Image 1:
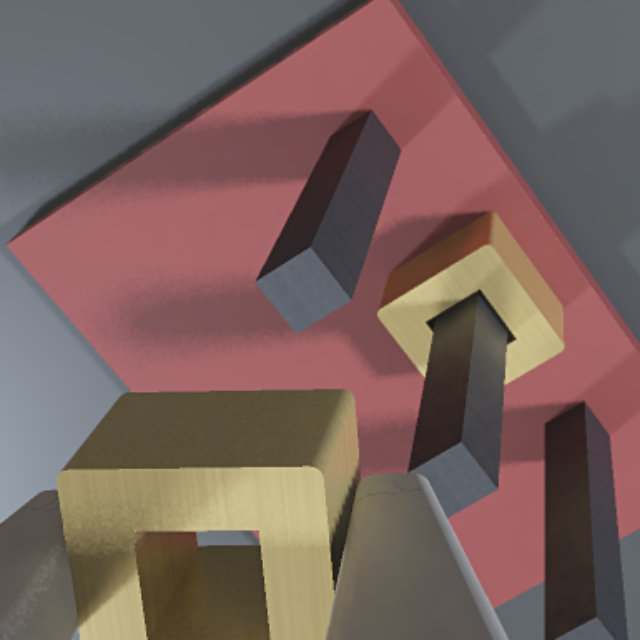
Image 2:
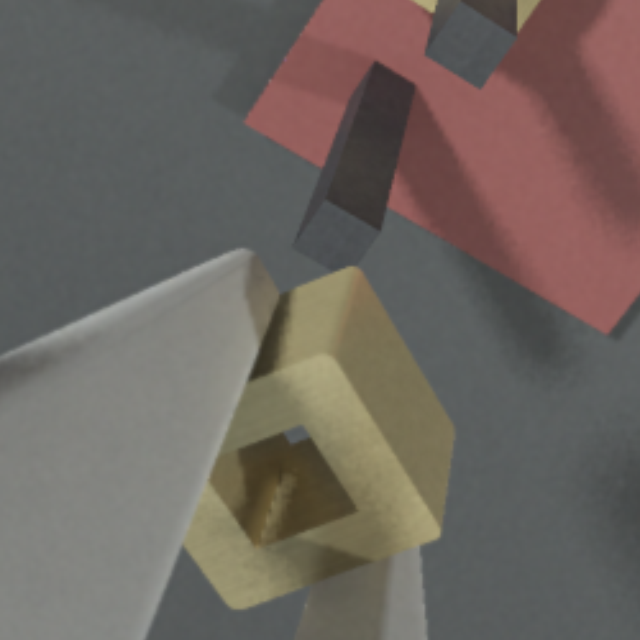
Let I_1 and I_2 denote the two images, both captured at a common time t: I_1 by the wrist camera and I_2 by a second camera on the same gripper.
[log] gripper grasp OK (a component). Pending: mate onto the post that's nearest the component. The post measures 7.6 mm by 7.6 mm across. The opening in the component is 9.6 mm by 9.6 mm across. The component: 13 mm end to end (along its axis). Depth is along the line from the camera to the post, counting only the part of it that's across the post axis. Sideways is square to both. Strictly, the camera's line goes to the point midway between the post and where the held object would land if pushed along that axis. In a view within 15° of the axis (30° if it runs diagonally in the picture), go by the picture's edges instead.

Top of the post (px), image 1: (303, 291)
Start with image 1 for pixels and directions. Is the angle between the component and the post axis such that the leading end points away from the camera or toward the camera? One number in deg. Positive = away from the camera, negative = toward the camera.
2
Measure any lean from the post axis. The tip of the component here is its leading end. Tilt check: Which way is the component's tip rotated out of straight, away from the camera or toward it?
The tip is rotated 2° away from the camera.
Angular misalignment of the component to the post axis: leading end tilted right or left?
Right
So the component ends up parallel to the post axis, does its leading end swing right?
No
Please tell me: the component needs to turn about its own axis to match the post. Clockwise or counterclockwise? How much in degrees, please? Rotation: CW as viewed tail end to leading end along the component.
Counterclockwise, 31°
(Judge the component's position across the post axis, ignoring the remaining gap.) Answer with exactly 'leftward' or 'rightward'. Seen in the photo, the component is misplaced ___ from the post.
rightward
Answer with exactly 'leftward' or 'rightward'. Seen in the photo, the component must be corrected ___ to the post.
leftward
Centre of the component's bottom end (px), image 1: (247, 495)
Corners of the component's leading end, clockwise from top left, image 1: (117, 390), (354, 387), (371, 596), (145, 598)
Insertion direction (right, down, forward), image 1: [0.00, -0.33, 0.95]
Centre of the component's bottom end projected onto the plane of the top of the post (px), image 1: (314, 319)
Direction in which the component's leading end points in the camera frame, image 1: [0.03, -0.27, 0.96]
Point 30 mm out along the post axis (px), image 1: (242, 434)
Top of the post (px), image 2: (336, 240)
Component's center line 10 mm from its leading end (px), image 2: (287, 461)
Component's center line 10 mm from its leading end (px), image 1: (214, 562)
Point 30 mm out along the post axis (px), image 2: (291, 383)
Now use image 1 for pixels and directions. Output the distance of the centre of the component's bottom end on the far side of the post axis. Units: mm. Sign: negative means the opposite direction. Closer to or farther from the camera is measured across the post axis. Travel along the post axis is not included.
2.7
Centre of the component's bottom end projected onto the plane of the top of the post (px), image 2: (358, 222)
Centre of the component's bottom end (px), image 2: (311, 387)
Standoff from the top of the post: 34.3 mm
